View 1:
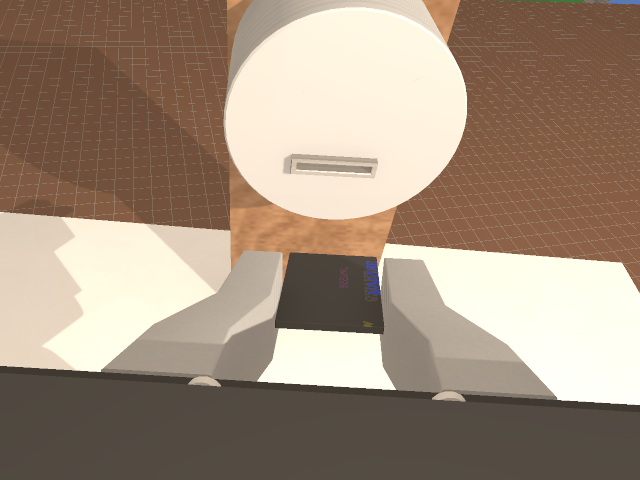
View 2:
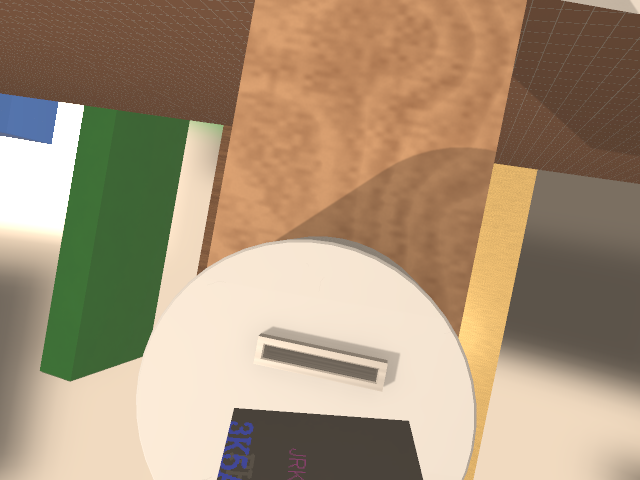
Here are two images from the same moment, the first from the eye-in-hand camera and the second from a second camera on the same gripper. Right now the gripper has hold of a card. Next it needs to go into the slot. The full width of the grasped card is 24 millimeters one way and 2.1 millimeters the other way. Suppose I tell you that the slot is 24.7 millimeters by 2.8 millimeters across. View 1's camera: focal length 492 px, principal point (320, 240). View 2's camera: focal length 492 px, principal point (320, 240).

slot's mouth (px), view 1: (334, 168)
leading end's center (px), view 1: (332, 257)
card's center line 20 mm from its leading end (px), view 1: (330, 297)
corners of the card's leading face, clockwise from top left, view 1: (289, 251), (376, 256), (375, 263), (289, 258)
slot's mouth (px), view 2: (319, 363)
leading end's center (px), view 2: (321, 419)
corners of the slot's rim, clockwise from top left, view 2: (264, 345), (378, 369), (375, 382), (262, 357)
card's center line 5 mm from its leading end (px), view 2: (321, 446)
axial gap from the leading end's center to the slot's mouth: 36.4 mm
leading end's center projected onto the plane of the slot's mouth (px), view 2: (336, 352)
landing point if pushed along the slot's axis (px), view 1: (323, 175)
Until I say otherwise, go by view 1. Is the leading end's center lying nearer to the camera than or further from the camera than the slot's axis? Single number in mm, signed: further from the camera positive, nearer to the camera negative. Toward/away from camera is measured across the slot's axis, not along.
+2.2
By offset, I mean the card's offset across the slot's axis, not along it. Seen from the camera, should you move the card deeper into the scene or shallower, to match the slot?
Shallower
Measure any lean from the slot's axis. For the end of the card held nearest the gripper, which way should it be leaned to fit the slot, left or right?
right
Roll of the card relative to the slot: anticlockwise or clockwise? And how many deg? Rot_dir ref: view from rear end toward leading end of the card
5 degrees anticlockwise
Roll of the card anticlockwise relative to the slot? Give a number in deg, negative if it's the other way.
+5
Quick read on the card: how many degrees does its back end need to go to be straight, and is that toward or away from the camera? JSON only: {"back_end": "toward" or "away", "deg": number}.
{"back_end": "away", "deg": 20}
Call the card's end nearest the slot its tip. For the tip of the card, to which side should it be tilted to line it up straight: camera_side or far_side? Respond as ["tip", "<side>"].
["tip", "camera_side"]
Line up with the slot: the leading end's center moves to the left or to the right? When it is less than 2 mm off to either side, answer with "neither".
right
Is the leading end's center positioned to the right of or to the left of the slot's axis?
left
